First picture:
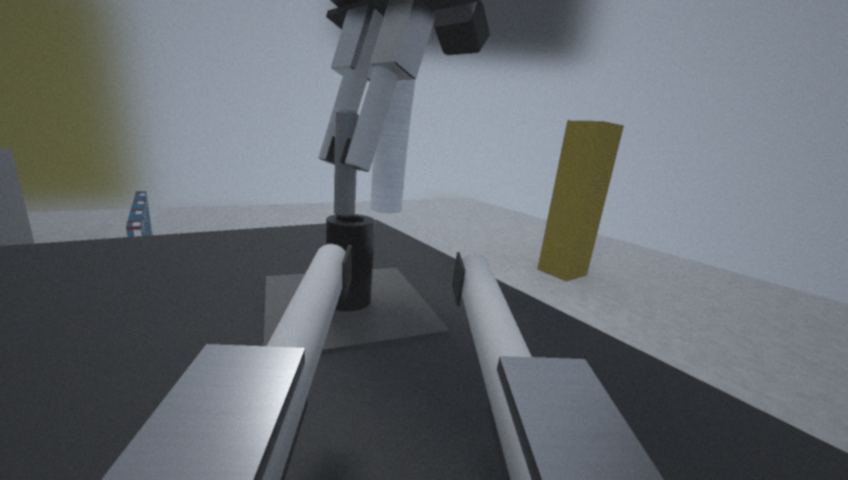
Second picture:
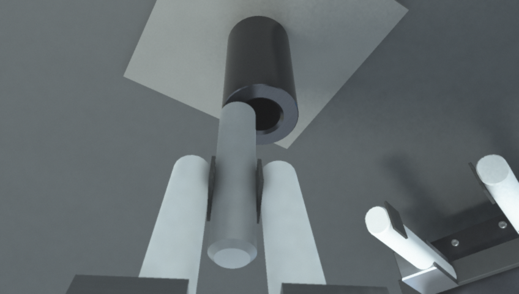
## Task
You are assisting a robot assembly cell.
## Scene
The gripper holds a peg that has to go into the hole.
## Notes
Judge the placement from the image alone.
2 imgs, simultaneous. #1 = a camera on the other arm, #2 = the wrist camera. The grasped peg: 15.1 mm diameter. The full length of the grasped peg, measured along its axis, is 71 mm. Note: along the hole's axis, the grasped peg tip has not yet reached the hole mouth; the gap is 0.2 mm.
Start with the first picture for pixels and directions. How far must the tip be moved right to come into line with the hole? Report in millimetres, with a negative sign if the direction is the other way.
+4.7
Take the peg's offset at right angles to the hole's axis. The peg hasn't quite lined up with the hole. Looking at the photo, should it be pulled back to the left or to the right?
It should be pulled back to the right.
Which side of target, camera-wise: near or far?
Far.
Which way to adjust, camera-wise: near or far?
Near.
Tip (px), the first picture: (344, 215)
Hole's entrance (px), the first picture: (351, 218)
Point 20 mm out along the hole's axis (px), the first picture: (352, 190)
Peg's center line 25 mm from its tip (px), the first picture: (345, 180)
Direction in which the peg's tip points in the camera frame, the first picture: [-0.09, 0.95, 0.29]
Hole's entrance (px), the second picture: (259, 116)
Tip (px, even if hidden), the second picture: (237, 113)
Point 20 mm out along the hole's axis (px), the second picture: (260, 148)
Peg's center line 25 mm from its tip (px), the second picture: (236, 153)
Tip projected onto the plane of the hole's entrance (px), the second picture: (237, 112)
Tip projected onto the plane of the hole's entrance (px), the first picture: (344, 215)
